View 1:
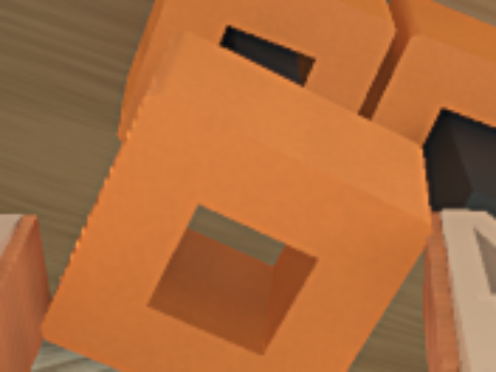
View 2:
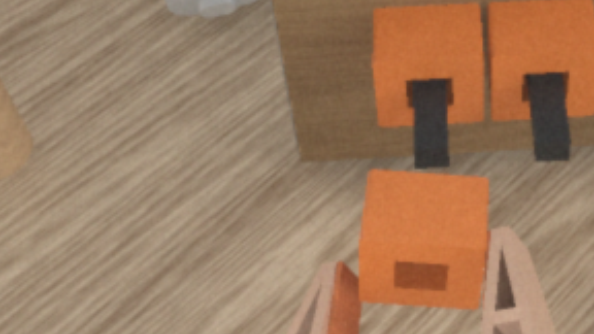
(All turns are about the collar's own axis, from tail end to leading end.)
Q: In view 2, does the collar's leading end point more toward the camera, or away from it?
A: away
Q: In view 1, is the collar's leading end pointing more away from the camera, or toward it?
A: away
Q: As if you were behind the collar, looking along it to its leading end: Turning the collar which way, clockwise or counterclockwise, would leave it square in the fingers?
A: counterclockwise
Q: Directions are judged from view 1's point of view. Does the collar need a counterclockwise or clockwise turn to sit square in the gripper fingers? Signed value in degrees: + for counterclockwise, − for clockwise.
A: 28.4
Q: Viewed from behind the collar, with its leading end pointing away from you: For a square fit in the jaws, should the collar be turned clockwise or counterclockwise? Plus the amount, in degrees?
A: 28.4° counterclockwise
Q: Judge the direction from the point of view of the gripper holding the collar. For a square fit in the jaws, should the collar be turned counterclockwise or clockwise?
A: counterclockwise
